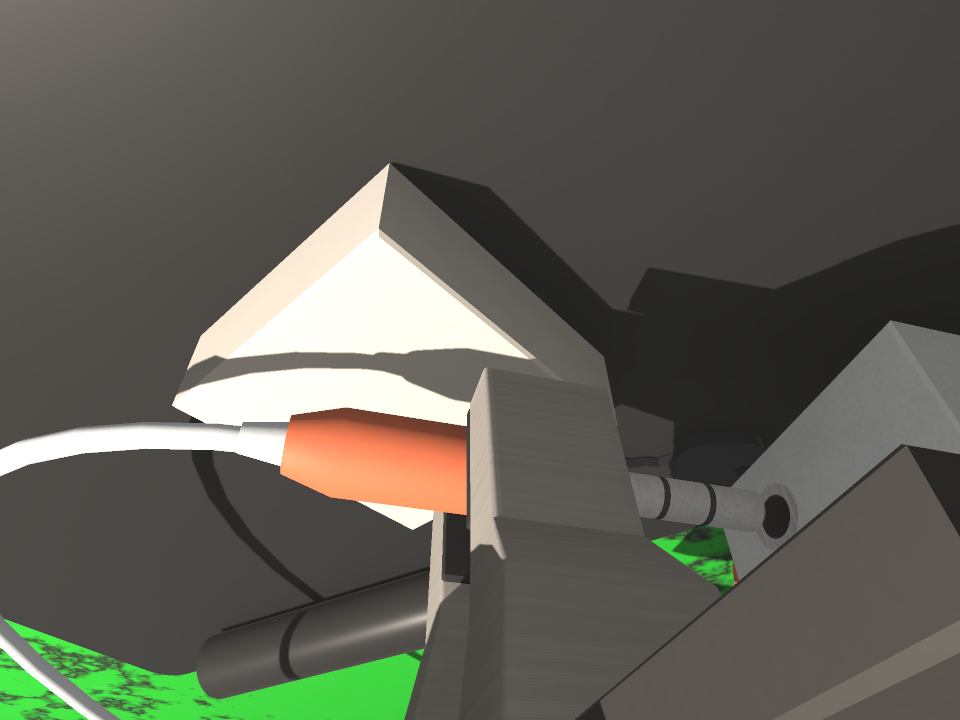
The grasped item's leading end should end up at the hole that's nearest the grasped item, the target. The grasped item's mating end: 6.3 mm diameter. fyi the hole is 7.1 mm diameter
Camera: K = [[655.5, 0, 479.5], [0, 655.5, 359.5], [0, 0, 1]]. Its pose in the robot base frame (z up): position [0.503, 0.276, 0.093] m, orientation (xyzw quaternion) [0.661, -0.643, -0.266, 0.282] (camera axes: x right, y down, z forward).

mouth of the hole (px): (775, 516)
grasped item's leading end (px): (756, 512)
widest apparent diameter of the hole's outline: 44 px
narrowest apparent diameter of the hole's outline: 28 px
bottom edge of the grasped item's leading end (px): (755, 526)
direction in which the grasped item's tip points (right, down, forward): [0.97, 0.17, 0.19]
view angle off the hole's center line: 53.4°
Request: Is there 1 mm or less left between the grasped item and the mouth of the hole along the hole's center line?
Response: no
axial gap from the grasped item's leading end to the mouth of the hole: 0.005 m
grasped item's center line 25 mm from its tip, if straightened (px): (608, 490)
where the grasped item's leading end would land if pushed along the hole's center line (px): (787, 516)
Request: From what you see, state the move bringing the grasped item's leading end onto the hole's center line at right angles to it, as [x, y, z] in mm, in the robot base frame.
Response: [-2.3, 0.5, -1.4]
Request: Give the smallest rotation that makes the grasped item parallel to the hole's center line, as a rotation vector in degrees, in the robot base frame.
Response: [0, 0, 0]
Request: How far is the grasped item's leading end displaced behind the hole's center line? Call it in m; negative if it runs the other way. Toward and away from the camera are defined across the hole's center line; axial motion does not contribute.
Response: -0.003
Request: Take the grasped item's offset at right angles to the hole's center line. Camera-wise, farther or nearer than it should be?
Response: Nearer
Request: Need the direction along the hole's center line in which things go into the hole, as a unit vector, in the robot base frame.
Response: [-0.23, -0.97, 0.00]
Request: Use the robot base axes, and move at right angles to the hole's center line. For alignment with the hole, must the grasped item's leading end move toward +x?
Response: no
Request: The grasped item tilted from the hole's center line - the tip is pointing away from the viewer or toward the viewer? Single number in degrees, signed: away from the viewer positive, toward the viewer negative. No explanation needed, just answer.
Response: -0.1
